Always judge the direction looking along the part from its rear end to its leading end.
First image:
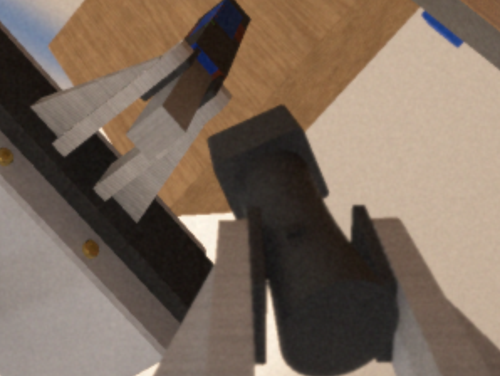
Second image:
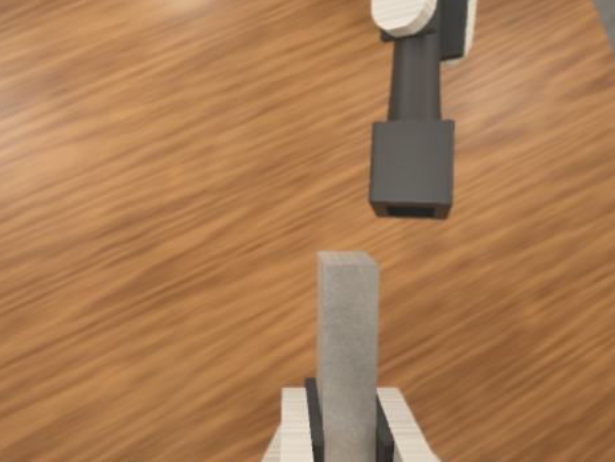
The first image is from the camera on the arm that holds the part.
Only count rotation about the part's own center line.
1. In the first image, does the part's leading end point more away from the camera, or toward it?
away
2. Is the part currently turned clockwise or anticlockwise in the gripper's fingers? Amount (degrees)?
22° anticlockwise
